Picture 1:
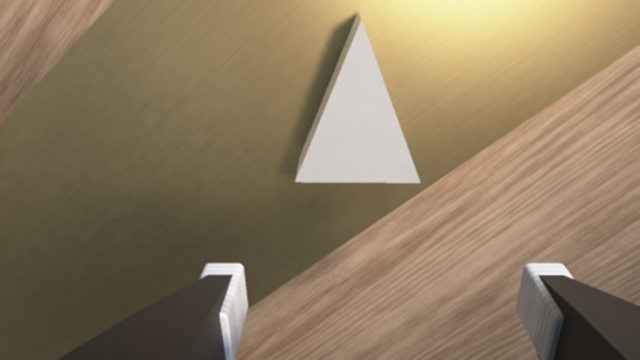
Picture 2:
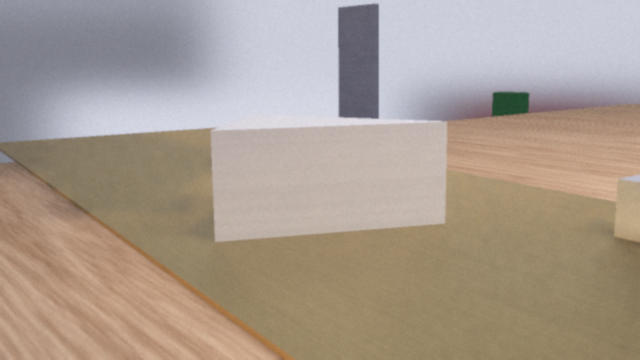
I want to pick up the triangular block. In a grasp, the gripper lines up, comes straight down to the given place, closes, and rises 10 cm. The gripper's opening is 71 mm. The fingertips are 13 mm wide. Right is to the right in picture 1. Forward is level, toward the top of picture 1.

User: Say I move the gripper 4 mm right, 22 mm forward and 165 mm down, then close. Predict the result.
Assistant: It's held firmly, and lifts cleanly.

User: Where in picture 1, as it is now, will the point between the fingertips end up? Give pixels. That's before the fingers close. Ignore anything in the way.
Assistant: (366, 69)

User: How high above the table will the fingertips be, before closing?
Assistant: 4 mm

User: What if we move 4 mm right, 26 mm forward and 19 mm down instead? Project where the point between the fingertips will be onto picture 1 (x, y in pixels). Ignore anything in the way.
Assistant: (393, 168)

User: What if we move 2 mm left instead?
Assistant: (374, 287)
